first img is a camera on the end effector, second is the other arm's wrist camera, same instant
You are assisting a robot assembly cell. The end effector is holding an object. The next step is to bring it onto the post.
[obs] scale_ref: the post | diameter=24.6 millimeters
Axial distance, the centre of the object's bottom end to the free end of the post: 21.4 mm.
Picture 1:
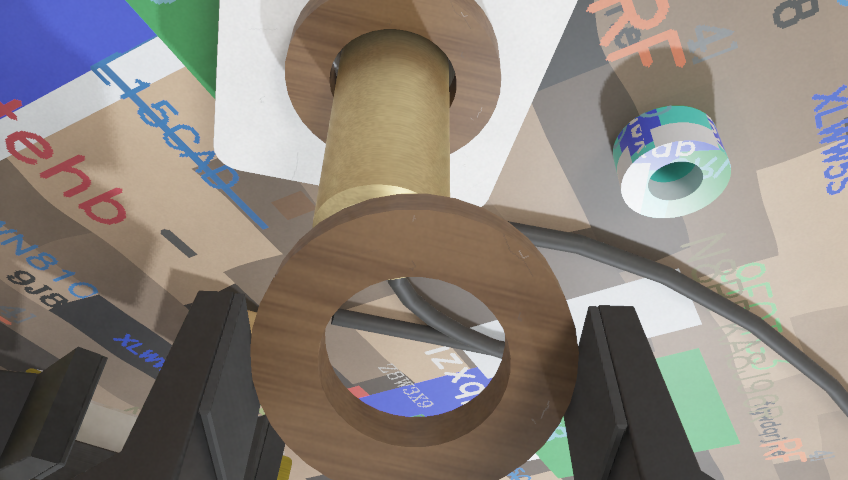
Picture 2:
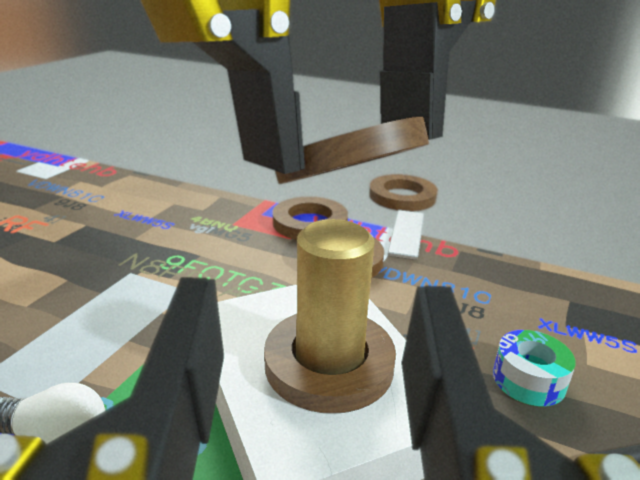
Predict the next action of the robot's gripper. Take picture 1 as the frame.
Tilt the object's rear end 28° away from the camera, pivoting on its leading end. Shift the object 6.5 mm left and 1.8 mm away from the camera. Then slide it straight on.
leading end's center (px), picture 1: [415, 339]
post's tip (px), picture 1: [381, 242]
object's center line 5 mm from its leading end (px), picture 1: [414, 355]
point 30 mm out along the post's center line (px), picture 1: [369, 393]
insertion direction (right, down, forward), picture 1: [0.02, -0.74, 0.67]
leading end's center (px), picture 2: [352, 164]
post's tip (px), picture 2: [336, 234]
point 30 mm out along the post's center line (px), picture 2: [340, 142]
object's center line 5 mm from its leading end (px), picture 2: [348, 149]
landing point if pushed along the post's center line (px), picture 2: [348, 226]
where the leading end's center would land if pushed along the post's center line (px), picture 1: [418, 237]

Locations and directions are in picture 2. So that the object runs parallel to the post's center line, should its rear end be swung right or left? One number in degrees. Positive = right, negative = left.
+18

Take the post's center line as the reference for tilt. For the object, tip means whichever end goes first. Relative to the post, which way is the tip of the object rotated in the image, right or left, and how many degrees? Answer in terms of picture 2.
Right, 18 degrees
